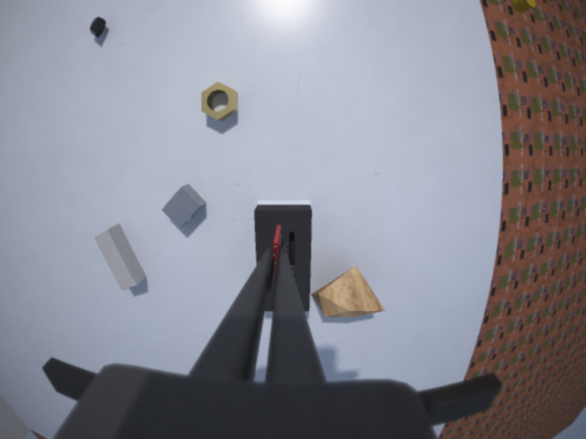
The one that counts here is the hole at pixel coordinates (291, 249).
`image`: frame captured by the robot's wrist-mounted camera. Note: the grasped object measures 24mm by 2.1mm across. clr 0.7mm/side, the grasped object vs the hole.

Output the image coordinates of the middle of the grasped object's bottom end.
(279, 243)
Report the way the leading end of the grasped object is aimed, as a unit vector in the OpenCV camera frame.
[0.00, -0.26, 0.97]
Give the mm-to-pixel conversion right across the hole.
1.4
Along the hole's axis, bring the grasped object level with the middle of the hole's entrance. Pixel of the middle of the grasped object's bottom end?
(280, 234)
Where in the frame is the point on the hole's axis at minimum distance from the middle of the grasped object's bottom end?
(291, 259)
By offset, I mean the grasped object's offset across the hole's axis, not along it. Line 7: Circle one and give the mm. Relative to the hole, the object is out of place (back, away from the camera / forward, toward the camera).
Forward, toward the camera, 11 mm
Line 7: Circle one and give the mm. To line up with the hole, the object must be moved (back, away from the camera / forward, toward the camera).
Back, away from the camera, 11 mm
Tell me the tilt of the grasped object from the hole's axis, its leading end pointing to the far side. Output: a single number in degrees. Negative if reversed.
0
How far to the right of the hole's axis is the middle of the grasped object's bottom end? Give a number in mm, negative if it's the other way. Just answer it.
-9
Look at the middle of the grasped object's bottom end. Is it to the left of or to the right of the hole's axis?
Left
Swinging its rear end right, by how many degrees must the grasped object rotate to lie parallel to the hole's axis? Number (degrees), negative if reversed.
0
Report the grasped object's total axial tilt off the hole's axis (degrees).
0°
